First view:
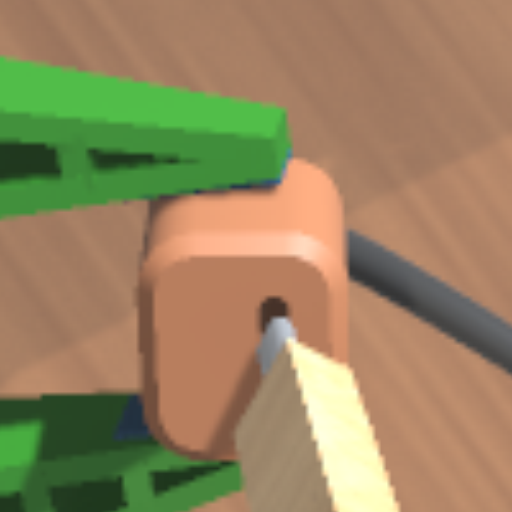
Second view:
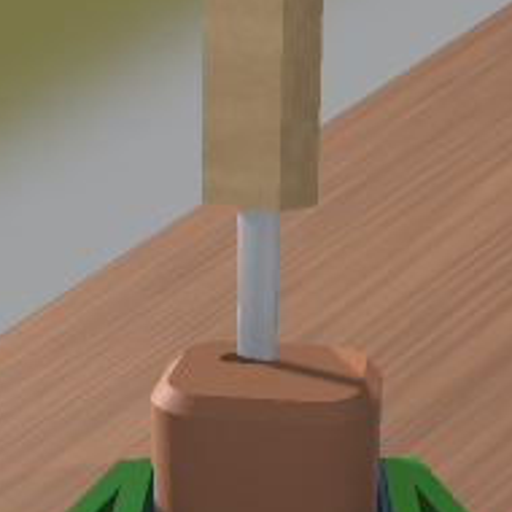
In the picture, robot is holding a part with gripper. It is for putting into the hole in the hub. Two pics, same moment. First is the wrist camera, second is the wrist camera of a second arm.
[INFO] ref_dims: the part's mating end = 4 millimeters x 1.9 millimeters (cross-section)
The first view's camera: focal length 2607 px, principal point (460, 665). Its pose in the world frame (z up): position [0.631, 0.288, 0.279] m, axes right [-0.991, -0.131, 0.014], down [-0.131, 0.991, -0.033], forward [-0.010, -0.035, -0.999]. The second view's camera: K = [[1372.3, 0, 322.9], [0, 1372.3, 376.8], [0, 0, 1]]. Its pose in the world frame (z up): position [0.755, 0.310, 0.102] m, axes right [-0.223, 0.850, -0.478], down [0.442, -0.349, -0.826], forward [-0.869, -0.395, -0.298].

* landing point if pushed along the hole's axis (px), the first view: (274, 336)
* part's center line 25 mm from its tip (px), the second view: (261, 74)
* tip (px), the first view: (274, 338)
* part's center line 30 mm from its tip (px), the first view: (314, 486)
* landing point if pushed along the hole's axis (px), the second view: (256, 359)

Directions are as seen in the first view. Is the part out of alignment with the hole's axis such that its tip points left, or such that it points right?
left

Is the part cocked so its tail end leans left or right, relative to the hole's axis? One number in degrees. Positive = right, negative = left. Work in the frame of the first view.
5.7
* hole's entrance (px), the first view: (274, 324)
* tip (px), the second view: (256, 356)
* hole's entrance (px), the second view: (245, 358)

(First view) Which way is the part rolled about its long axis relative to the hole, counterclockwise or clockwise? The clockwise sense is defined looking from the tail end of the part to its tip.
clockwise

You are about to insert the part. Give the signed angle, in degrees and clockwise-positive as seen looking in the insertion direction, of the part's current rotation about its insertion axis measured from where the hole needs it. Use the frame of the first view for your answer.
+29.6°
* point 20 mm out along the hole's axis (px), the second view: (244, 139)

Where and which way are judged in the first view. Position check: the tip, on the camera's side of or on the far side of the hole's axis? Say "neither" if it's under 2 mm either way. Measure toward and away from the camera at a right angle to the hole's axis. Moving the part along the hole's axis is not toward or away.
neither
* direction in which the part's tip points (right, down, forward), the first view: [-0.16, -0.46, 0.87]
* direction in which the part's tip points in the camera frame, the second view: [-0.03, 0.97, 0.26]

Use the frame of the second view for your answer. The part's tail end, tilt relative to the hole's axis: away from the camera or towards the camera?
away

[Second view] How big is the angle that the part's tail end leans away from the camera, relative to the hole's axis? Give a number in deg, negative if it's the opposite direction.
5.7
